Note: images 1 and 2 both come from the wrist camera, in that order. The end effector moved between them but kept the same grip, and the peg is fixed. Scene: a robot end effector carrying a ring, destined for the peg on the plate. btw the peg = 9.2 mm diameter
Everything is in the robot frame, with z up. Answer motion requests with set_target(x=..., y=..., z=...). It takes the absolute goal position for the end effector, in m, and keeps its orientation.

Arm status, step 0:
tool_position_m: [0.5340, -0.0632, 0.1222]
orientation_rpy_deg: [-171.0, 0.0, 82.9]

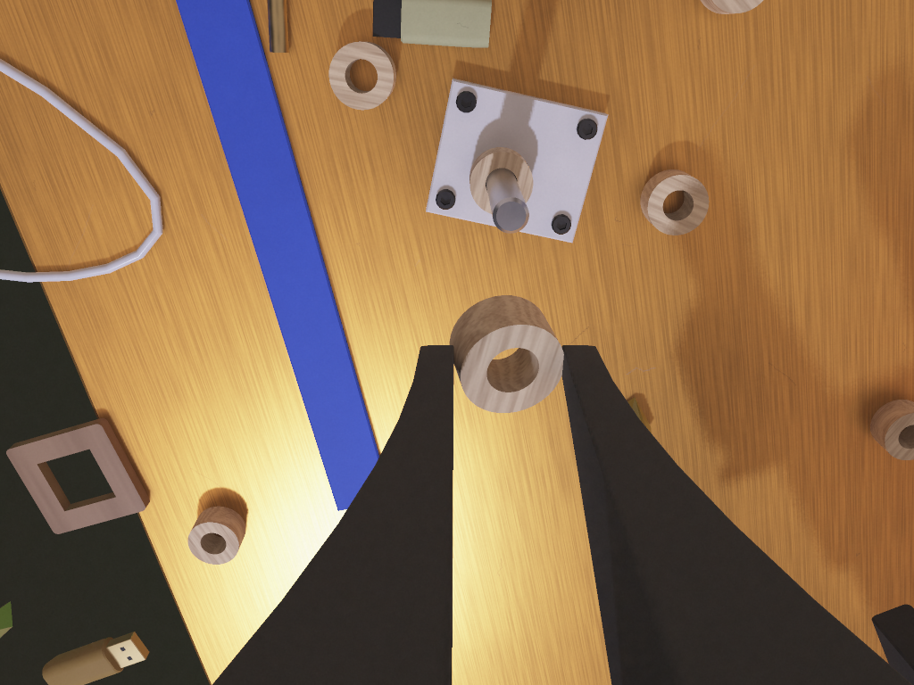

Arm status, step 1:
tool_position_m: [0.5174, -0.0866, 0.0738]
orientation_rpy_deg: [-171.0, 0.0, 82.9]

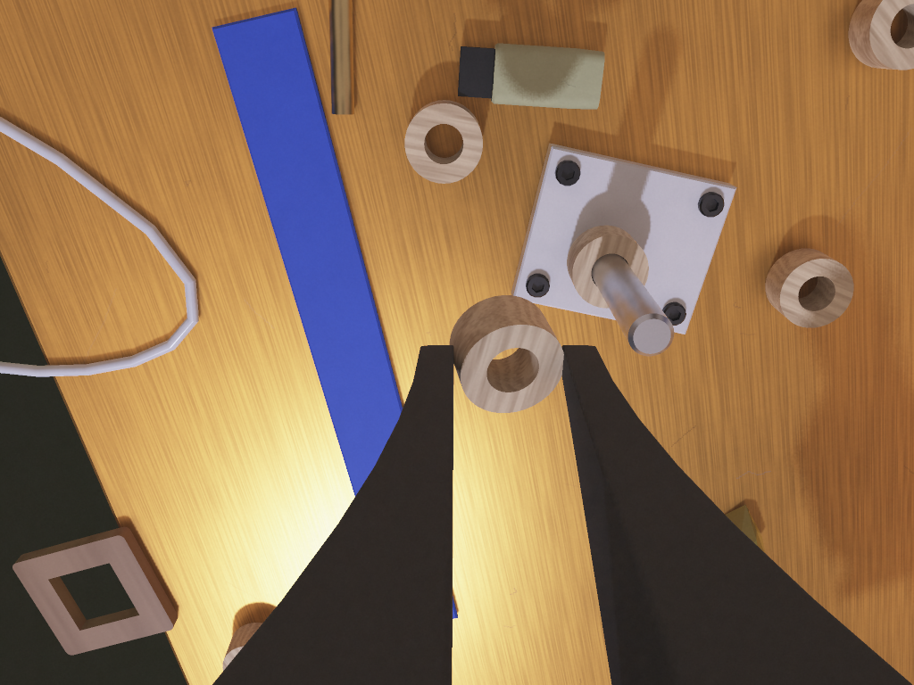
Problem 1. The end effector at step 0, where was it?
[0.5340, -0.0632, 0.1222]
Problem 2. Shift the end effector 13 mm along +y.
set_target(x=0.5174, y=-0.0736, z=0.0738)
